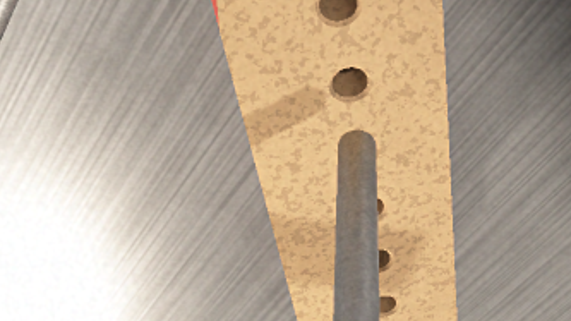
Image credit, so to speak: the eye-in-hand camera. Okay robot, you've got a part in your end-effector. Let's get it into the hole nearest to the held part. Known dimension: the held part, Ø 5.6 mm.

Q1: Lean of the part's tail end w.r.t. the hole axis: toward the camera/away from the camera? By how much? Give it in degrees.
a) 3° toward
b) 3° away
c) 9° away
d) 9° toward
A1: d

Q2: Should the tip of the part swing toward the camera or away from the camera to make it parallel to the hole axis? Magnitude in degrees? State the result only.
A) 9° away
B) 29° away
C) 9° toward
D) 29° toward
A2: C

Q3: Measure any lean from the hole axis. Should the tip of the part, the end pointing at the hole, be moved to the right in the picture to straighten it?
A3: No

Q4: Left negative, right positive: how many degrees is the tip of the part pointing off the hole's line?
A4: 6°

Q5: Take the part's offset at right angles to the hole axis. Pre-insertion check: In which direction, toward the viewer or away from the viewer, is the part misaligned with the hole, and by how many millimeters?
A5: Toward the viewer, 4 mm

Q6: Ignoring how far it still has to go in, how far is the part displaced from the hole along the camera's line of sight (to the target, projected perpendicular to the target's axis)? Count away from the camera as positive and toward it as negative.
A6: -4 mm

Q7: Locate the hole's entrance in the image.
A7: (350, 84)

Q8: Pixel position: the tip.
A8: (357, 144)

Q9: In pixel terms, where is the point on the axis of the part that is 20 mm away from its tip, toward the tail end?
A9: (356, 229)

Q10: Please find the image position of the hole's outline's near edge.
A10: (347, 70)

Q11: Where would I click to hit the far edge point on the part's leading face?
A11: (359, 157)

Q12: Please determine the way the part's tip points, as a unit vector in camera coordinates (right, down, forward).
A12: [0.00, -0.71, 0.70]

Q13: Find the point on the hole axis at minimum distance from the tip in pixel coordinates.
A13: (366, 164)

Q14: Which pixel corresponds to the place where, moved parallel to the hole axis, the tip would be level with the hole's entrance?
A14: (341, 64)

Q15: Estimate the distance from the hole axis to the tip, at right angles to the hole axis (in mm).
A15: 4
